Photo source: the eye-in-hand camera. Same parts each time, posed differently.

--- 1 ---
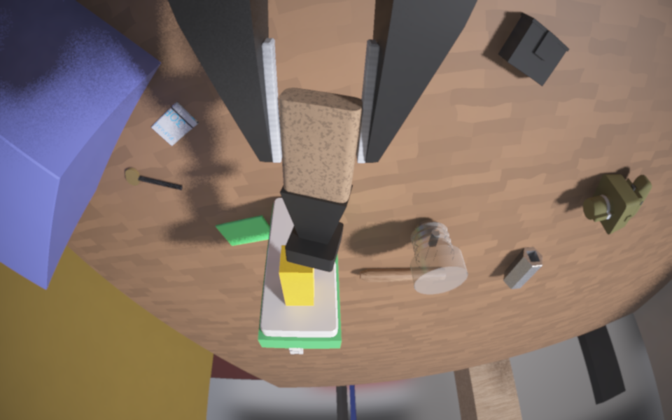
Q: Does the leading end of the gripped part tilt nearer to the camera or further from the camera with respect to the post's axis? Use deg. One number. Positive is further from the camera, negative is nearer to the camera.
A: +0.2

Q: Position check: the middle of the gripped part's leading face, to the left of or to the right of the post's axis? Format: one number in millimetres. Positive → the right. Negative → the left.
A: +7.9

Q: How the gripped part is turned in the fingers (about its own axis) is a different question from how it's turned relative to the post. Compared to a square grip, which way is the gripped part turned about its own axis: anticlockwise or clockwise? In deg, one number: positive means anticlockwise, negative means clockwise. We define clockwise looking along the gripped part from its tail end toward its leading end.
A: -15.2

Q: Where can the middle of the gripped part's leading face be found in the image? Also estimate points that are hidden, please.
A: (314, 248)

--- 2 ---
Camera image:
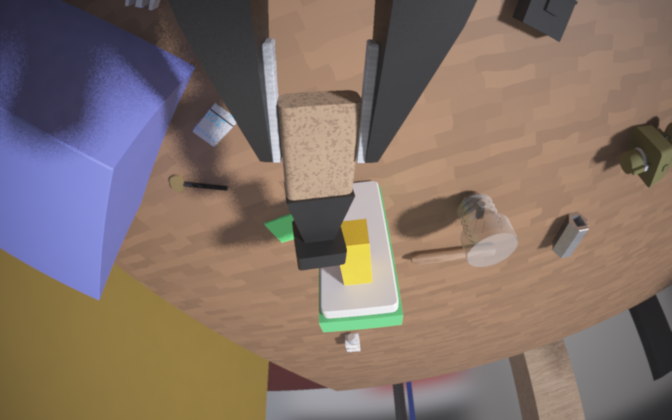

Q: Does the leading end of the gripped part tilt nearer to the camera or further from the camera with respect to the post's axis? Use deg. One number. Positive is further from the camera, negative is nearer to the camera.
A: +2.7

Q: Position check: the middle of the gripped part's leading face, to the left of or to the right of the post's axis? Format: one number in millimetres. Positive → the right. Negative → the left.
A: -15.0

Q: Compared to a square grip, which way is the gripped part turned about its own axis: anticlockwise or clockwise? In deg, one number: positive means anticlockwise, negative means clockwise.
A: +9.4

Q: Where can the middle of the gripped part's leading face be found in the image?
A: (318, 248)

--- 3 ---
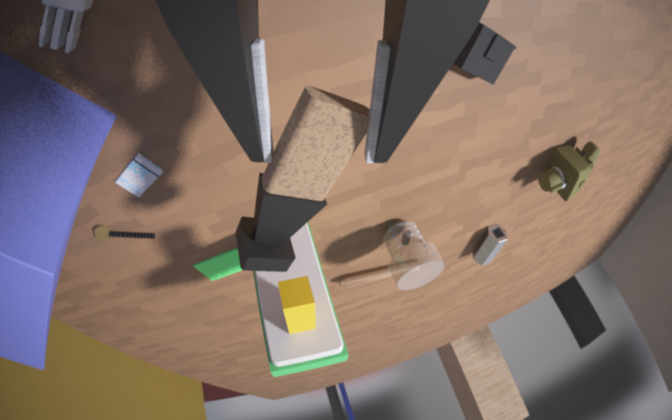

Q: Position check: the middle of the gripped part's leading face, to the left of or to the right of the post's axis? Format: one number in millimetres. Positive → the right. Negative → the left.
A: -10.8

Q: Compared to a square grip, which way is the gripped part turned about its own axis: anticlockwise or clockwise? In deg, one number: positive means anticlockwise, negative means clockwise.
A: +17.5

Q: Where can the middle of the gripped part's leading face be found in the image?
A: (260, 251)

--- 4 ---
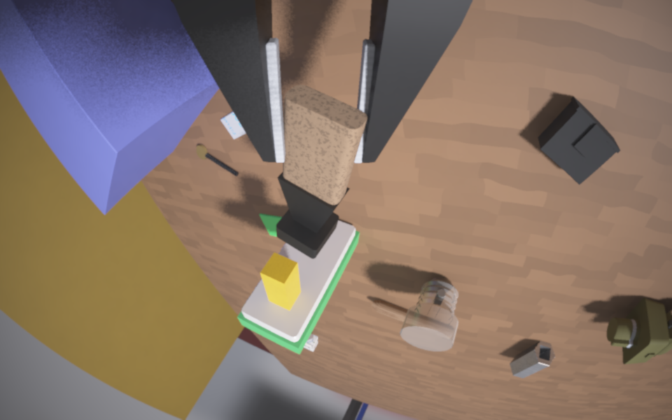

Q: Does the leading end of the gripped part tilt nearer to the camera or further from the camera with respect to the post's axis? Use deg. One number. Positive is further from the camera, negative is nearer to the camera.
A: +10.7

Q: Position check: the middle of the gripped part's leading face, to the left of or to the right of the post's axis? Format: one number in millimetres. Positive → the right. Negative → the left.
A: +14.7

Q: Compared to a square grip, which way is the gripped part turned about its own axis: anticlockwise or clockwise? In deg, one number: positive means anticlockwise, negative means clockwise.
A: -31.6

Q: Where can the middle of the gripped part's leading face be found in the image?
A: (306, 231)

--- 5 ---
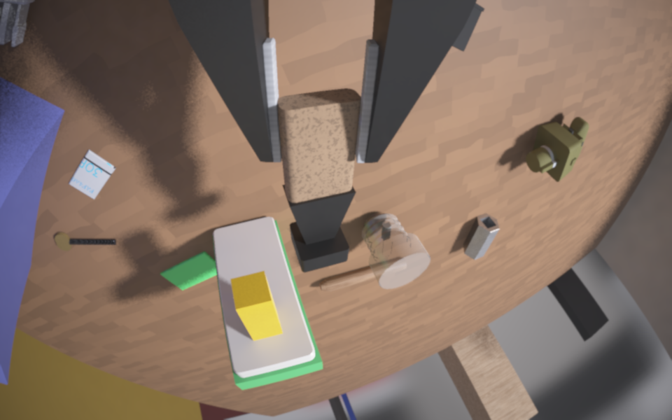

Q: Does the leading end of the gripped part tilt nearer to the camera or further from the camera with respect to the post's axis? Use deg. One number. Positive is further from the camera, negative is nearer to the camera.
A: +2.7

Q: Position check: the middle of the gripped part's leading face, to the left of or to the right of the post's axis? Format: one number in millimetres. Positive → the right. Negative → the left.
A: +29.8

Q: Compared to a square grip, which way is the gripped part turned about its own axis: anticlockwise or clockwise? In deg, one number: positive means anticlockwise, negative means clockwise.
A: +17.4

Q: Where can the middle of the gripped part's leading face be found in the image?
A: (318, 248)

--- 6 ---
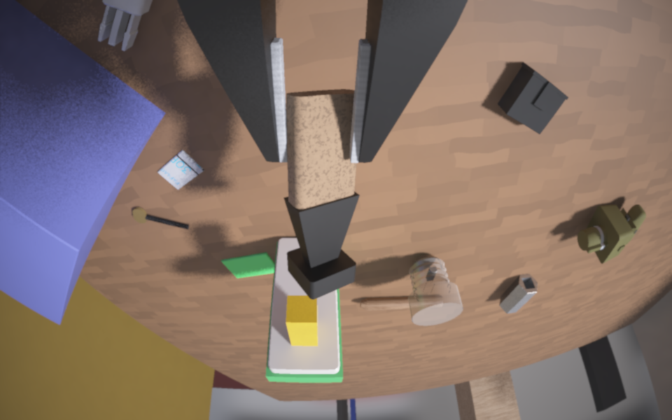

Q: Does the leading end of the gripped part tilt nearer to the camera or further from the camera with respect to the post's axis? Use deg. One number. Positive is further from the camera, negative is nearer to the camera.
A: -15.6

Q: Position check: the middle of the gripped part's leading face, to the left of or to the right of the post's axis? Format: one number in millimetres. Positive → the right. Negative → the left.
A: +8.5

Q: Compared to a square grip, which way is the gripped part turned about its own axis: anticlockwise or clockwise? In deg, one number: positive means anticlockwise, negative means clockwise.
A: +31.2

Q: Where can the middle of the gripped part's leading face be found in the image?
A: (320, 275)

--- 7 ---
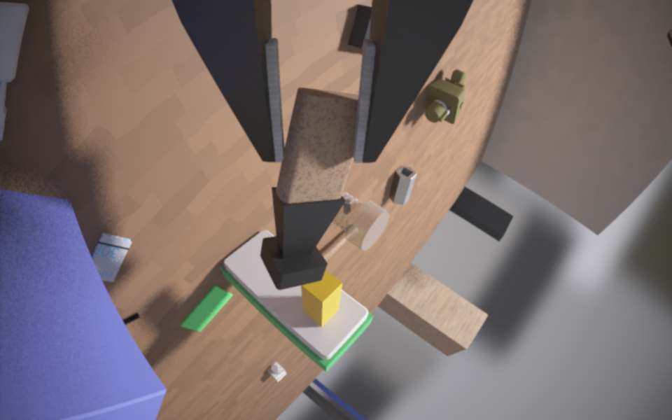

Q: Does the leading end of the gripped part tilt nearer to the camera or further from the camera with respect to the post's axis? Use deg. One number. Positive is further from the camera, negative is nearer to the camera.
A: -12.9

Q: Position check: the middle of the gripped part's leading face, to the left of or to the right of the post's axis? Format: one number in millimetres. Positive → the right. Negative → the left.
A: -12.8

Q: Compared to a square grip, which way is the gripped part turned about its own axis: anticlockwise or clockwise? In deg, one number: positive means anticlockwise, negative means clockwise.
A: +27.9

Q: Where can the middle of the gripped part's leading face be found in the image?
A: (290, 267)

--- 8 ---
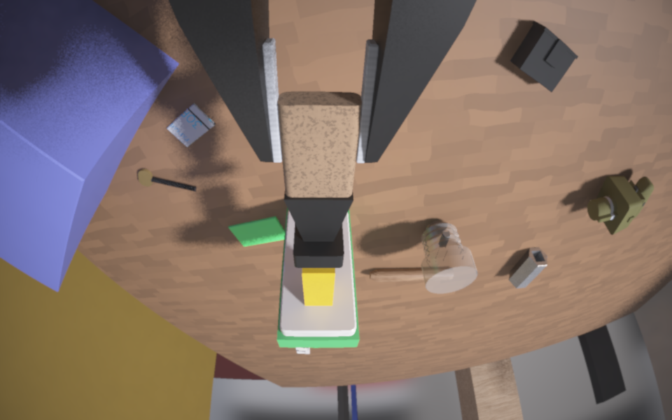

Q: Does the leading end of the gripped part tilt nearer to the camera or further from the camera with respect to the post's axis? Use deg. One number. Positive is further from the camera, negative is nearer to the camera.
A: 0.0

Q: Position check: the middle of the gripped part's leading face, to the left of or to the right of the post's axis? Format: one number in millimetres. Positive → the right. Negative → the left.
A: 0.0

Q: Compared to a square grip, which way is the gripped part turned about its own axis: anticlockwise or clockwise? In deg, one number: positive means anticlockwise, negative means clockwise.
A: 0.0

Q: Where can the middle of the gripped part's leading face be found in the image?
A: (318, 248)
